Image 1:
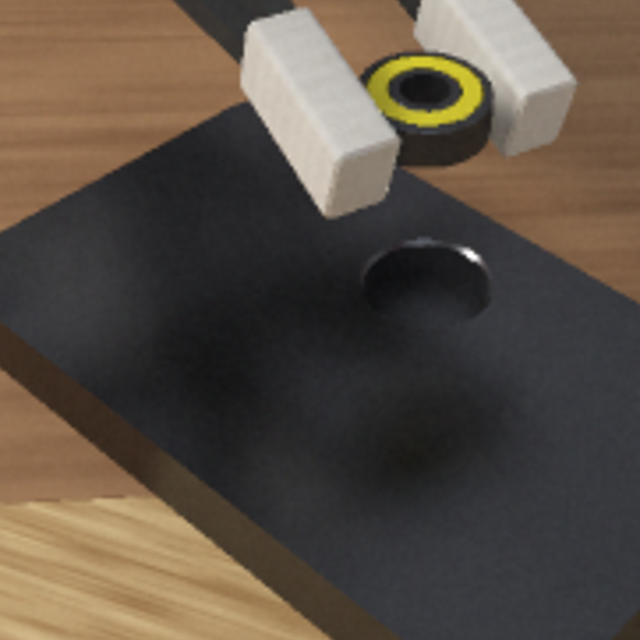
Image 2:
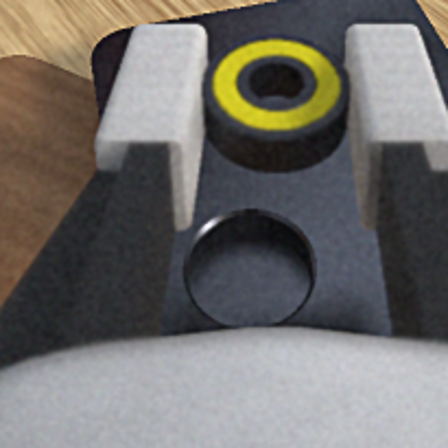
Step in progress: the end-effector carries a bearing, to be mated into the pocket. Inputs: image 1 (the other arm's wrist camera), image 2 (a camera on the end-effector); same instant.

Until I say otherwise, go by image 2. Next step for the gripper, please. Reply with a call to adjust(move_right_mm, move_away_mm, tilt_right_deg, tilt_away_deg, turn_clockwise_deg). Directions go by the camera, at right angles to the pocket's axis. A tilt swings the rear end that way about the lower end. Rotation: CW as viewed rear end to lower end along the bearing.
adjust(-3.5, -2.2, -1, -2, 0)
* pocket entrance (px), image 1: (427, 282)
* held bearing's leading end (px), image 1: (423, 125)
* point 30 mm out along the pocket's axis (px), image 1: (435, 113)
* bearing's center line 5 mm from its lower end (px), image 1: (424, 94)
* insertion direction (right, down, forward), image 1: [-0.03, 0.77, 0.63]
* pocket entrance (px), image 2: (249, 266)
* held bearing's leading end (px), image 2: (275, 116)
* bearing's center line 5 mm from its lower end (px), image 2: (276, 87)
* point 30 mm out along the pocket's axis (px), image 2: (247, 133)
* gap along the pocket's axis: 30.5 mm
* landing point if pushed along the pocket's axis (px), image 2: (273, 252)
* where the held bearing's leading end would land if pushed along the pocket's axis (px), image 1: (415, 299)
